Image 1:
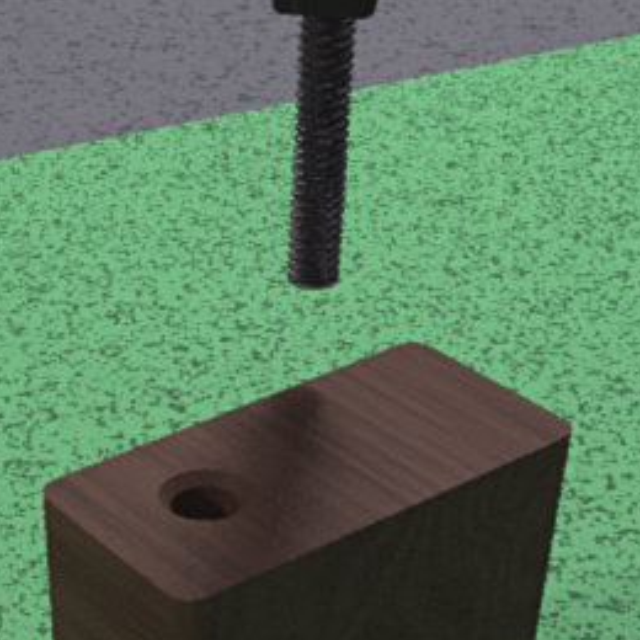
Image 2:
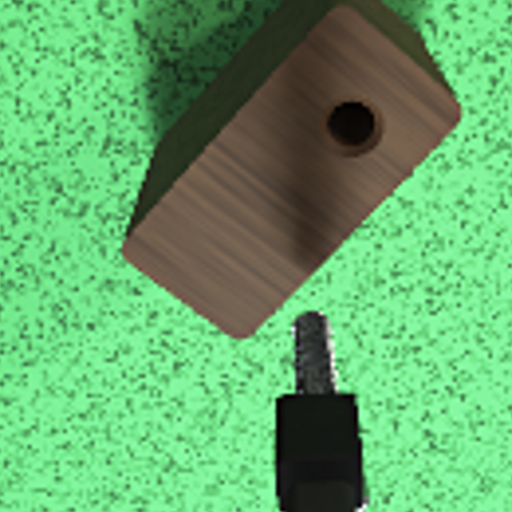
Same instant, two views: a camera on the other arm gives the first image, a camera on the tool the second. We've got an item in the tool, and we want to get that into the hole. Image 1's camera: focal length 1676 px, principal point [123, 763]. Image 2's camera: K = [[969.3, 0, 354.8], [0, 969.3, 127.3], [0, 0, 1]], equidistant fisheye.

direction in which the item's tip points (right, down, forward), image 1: [0.01, 0.82, 0.58]
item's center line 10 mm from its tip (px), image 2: [314, 357]
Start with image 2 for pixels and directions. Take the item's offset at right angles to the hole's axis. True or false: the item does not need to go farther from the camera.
True
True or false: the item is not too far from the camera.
False
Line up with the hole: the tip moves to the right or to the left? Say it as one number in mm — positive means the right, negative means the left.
12.9
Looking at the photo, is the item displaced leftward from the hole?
Yes
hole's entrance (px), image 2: [351, 126]
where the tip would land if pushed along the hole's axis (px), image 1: [308, 371]
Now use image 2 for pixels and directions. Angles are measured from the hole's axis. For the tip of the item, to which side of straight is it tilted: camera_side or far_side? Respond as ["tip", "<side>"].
["tip", "camera_side"]
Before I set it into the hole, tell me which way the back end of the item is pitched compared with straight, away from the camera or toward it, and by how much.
Away from the camera by 6.3°
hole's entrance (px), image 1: [205, 494]
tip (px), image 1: [313, 281]
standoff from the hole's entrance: 14.4 mm
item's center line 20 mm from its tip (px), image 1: [321, 139]
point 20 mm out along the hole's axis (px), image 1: [206, 361]
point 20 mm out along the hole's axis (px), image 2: [360, 163]
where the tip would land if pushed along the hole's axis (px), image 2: [309, 290]
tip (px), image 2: [311, 325]
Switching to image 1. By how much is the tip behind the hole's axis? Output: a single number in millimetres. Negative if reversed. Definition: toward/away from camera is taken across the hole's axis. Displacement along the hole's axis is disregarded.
34.8
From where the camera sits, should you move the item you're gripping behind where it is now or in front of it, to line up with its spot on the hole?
In front
